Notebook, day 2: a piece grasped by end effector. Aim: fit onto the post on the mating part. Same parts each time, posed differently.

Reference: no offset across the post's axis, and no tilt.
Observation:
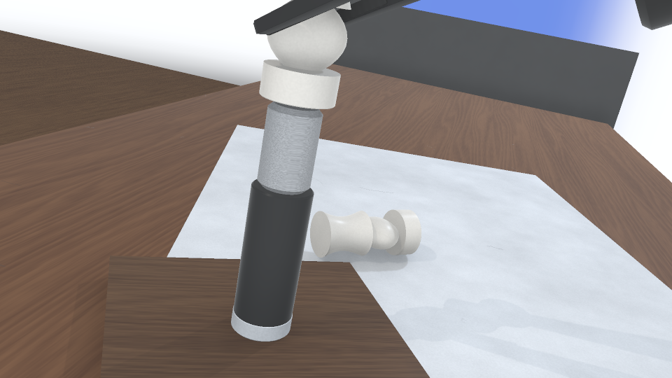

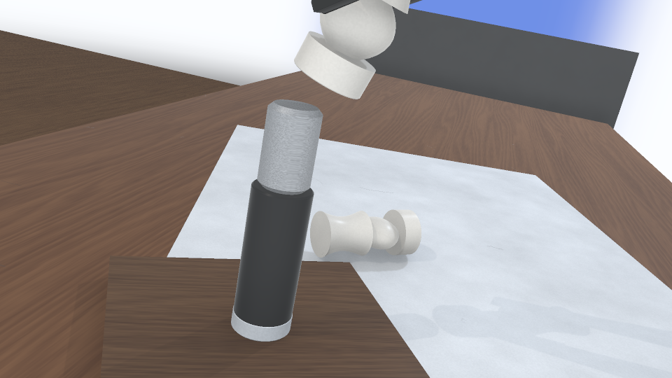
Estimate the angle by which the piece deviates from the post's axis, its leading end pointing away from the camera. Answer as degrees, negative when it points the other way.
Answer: 4
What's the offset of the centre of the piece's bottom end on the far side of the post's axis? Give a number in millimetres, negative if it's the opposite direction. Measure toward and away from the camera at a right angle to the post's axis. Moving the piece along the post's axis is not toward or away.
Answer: 4.1
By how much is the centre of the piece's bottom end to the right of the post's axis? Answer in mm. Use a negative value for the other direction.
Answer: 8.7
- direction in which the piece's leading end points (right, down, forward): [-0.49, 0.80, 0.34]
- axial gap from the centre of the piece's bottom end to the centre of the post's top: 9.7 mm

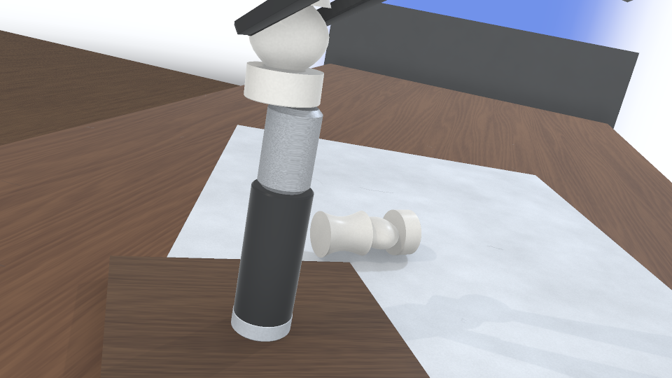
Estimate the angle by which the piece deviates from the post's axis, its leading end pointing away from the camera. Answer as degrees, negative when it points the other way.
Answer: -1
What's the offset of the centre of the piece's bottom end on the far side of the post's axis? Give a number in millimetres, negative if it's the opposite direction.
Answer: 1.2
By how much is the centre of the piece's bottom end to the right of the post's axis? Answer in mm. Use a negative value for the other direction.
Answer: -5.0
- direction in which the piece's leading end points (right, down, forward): [-0.14, 0.94, 0.30]
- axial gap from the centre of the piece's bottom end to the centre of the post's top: 0.7 mm

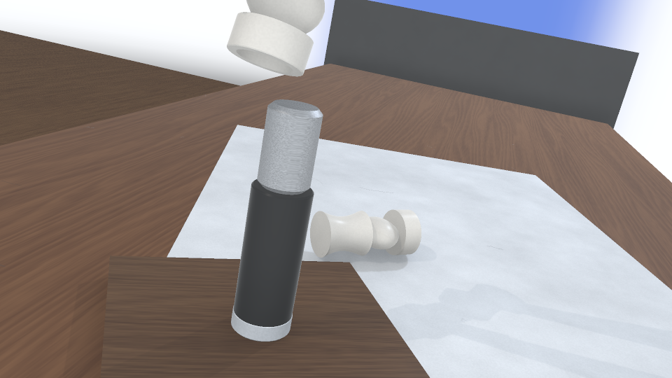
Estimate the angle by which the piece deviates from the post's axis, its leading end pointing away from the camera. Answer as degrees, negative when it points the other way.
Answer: -19
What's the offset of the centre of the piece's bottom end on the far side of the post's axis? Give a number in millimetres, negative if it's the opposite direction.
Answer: -4.1
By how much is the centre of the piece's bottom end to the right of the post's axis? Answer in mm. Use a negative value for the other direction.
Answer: -12.1
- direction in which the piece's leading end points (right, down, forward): [-0.31, 0.95, -0.02]
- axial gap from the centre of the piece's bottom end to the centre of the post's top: 12.9 mm

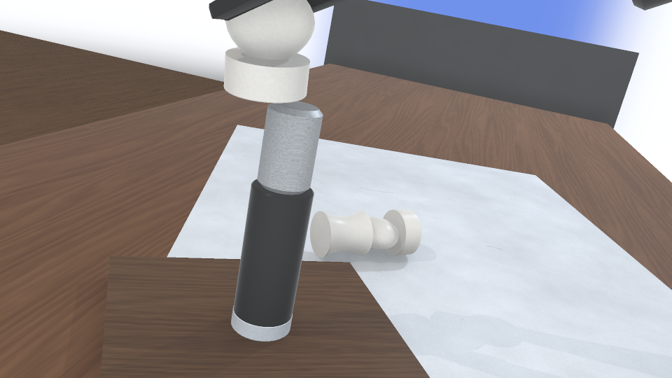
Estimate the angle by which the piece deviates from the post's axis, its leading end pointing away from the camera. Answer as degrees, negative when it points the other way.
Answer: 6
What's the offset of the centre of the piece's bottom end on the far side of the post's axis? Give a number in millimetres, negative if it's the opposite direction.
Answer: -12.4
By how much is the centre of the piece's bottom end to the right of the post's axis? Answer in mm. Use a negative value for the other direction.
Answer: -10.4
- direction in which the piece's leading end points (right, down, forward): [-0.13, 0.90, 0.42]
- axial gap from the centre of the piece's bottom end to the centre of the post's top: 5.2 mm

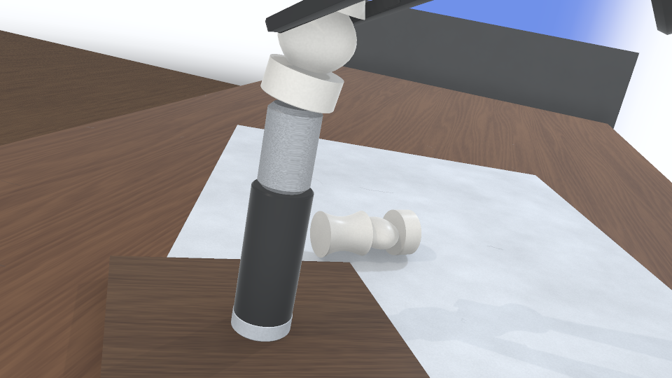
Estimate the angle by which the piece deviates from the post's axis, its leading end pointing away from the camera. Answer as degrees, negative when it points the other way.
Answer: 2
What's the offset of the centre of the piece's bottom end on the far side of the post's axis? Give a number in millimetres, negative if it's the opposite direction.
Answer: 0.1
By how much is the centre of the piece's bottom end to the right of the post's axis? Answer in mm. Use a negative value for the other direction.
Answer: -0.1
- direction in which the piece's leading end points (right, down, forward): [-0.34, 0.88, 0.33]
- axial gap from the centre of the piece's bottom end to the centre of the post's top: 2.2 mm

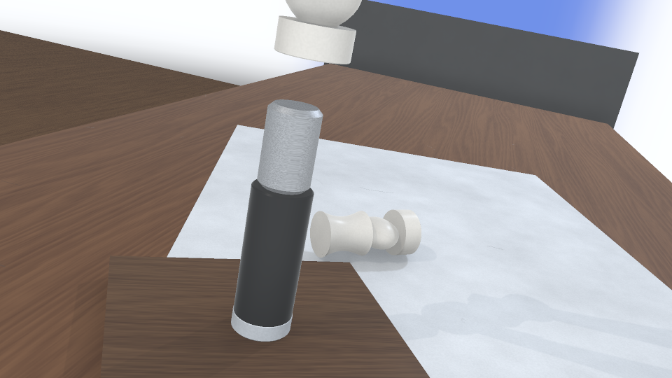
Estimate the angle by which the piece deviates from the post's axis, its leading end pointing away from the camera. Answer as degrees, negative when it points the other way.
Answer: 0
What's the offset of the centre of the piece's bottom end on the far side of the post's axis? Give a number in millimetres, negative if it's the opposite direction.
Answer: 2.8
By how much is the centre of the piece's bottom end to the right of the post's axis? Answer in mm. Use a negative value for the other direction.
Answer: 2.6
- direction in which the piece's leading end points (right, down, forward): [-0.18, 0.93, 0.32]
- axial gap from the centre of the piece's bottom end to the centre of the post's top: 16.4 mm

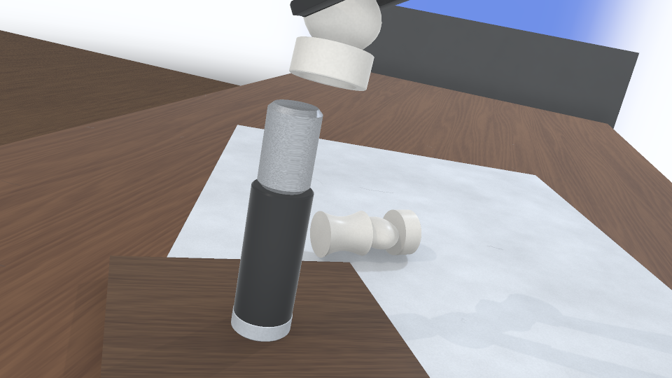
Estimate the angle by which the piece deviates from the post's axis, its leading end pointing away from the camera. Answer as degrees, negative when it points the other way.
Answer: -14
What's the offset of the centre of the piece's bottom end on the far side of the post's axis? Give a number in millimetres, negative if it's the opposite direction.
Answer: -5.4
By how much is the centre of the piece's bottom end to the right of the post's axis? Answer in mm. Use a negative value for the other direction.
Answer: 8.7
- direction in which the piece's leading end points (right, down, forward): [-0.23, 0.97, 0.08]
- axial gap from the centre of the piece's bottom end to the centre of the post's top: 10.4 mm
